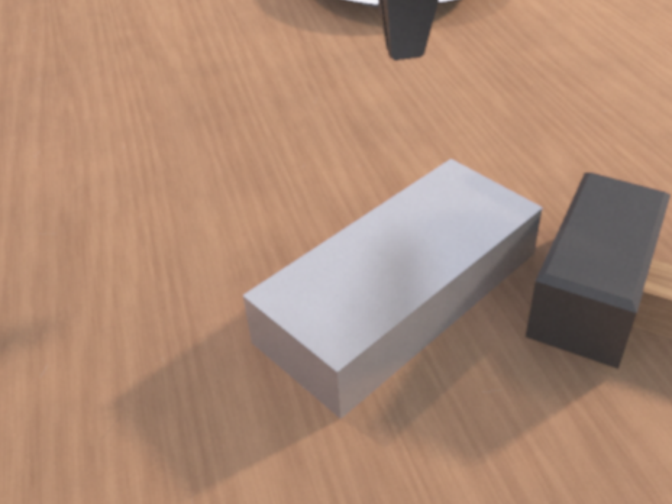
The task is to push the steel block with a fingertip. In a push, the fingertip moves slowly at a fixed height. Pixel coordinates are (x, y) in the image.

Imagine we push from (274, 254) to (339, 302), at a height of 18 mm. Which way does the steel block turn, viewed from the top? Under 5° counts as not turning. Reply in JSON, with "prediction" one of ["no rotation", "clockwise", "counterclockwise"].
{"prediction": "counterclockwise"}

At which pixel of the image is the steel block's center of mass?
(402, 272)

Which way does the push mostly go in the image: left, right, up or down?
right
